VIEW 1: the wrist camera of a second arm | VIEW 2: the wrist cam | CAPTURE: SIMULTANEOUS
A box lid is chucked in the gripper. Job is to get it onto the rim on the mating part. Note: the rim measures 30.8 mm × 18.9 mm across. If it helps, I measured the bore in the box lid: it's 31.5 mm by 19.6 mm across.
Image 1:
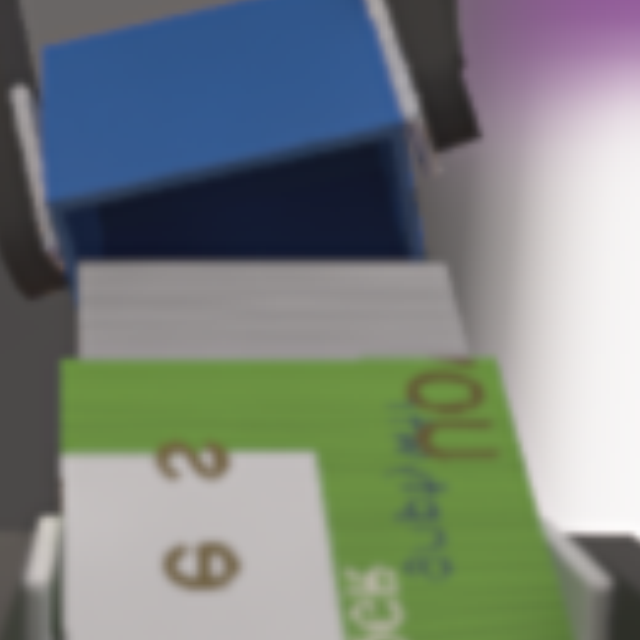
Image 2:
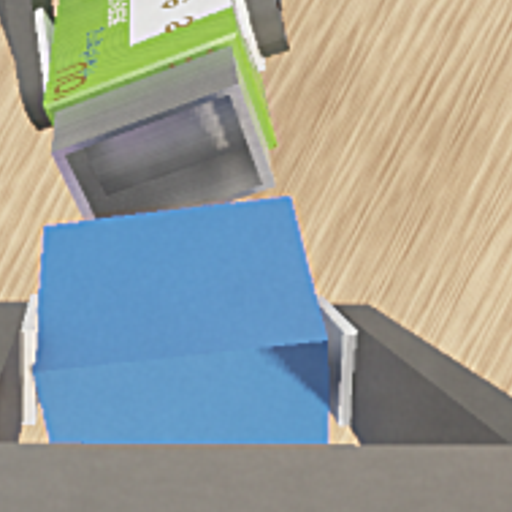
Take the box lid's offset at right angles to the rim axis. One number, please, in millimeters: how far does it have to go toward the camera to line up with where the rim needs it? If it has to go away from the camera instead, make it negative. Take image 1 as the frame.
+5.4 mm

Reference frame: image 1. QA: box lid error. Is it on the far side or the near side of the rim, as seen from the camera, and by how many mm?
Far side, 5.4 mm

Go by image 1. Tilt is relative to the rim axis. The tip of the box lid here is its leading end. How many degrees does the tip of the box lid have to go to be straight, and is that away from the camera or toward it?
2°, away from the camera

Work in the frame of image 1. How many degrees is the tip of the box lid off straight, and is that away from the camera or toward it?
2°, toward the camera

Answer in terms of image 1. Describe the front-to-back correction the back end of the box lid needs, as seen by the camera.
Leaning toward the camera
